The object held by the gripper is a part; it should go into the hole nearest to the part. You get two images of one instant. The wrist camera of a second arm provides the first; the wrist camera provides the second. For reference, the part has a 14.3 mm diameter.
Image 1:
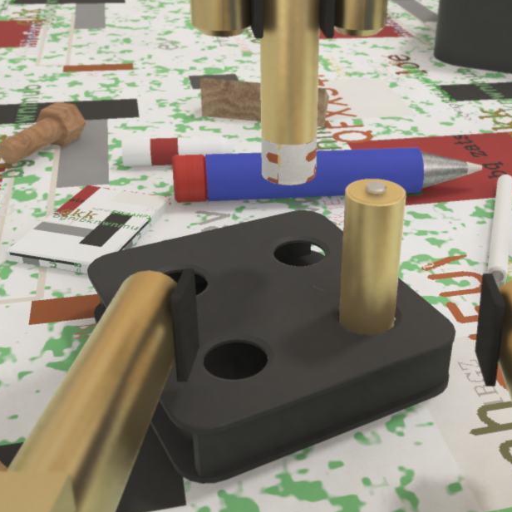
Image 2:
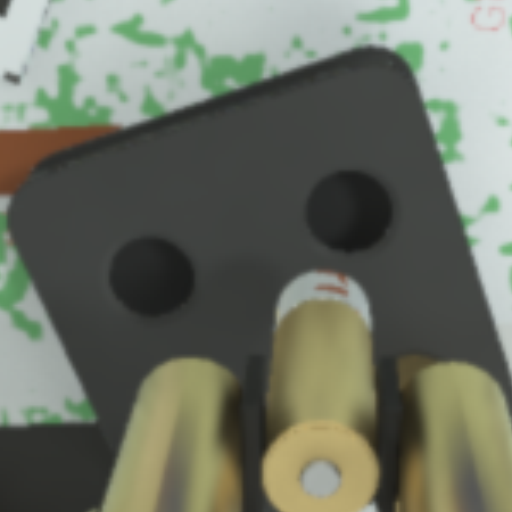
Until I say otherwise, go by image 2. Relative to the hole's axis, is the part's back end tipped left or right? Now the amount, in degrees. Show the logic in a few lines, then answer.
Tip at (323, 313)
50 mm back along its center line: (320, 475)
If it were straight, that would be at (320, 475)
The difference has a component of 0.0 px right
At about 8.38 px/mm, that's 0.0 / 8.38 = 0.0 mm
Its back end leans asin(0.0 / 50) = 0° that way
So: 0 degrees
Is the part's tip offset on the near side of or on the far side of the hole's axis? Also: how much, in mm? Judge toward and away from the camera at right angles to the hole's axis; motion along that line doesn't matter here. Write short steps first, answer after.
Image 2: tip at (323, 313), hole at (349, 214)
Image 1: tip at (288, 174), hole at (299, 250)
Let g be the gap along the axis, d the offset away from image 2's camera, and s the offset to the right in image 2
s ≈ -4.4 mm
In image 2 it looks 15.1 mm out along the axis: 0.31 g + 0.95 d + 0.03 s = 15.1
In image 1 it looks 20.1 mm out along the axis: 0.86 g - 0.49 d + 0.09 s = 20.1
Solving: g = 27.8 mm, d = 7.0 mm
So: 7.0 mm to the far side
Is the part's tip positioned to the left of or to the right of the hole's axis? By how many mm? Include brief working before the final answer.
Tip at (323, 313), hole at (349, 214)
Gap along the axis ≈ 27.7 mm
Pushed straight in, it lands at (324, 252)
Its miss has a component of 25.1 px left
Scale that way ≈ 5.76 px/mm
Offset = 25.1 / 5.76 = 4.4 mm
So: 4.4 mm left
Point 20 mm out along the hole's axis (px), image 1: (300, 188)
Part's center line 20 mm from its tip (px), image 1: (289, 101)
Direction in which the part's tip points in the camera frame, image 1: [-0.05, 0.86, 0.51]
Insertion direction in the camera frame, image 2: [-0.01, -0.41, 0.91]
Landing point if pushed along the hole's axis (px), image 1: (288, 263)
